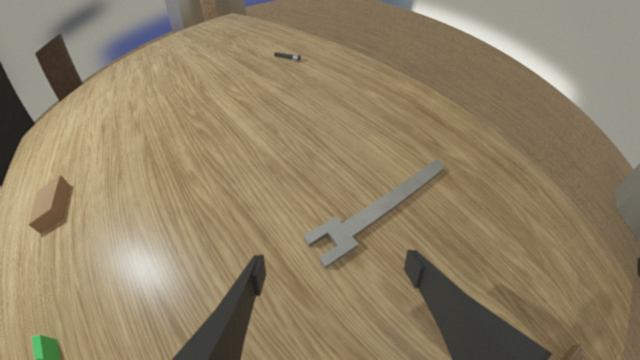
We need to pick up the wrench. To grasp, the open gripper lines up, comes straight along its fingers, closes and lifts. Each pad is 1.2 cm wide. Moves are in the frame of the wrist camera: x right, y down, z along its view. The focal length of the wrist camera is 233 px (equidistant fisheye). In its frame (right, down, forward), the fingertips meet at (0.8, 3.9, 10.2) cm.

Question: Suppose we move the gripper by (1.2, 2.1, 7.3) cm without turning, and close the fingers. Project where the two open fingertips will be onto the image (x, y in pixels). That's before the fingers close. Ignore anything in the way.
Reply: (302, 256) and (385, 253)

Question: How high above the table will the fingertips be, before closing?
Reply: 1.0 cm

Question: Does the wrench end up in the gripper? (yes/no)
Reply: no
